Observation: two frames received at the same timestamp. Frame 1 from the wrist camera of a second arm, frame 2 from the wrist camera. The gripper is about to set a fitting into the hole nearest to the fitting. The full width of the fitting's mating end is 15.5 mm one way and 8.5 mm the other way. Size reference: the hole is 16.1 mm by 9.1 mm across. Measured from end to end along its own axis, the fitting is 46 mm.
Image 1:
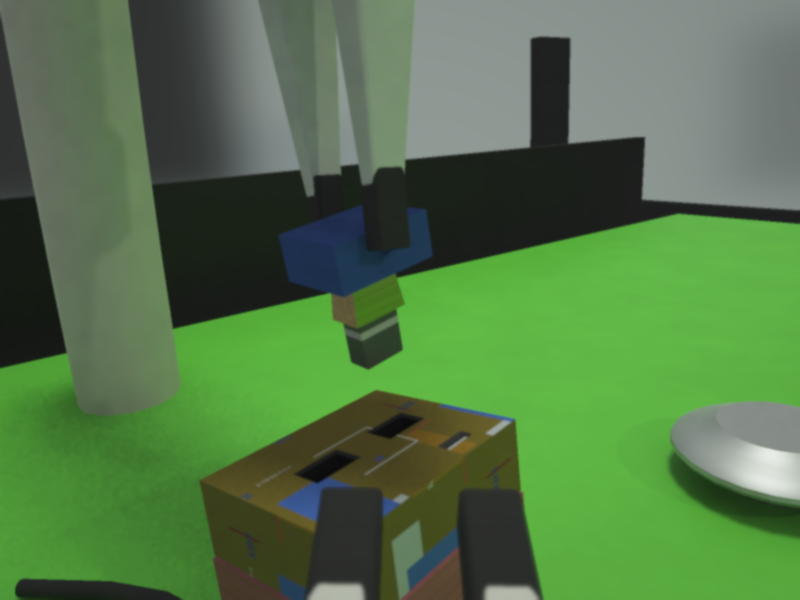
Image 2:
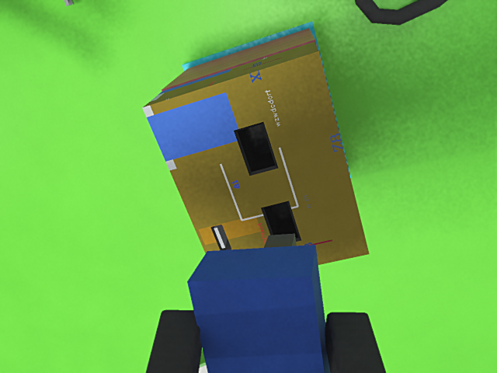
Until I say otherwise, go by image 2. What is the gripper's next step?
Tilt the fitting's tail end 7° to the right and 7° further from the camera, pivoting on its tip. Twist it 8° anticlockwise, as seen from its tail end. Move the fitting 0.0015 m to the left and 0.0028 m further from the camera. Then guide it straight in.
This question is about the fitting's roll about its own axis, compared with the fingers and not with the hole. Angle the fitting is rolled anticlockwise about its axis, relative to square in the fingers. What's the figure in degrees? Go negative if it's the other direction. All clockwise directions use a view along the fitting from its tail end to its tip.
10
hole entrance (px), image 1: (395, 425)
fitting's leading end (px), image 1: (377, 357)
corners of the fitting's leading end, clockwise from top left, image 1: (352, 363), (385, 344), (402, 350), (368, 369)
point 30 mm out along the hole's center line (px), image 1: (385, 339)
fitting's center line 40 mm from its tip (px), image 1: (356, 240)
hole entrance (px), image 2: (281, 224)
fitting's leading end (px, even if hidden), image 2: (285, 255)
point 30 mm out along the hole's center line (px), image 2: (280, 272)
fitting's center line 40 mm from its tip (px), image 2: (264, 332)
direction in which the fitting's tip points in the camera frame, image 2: [0.20, -0.31, 0.93]
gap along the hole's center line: 0.0246 m
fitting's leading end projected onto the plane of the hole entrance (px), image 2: (285, 218)
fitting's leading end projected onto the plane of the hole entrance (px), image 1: (386, 426)
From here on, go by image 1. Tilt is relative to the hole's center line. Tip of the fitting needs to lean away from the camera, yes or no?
No
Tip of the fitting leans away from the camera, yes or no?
Yes
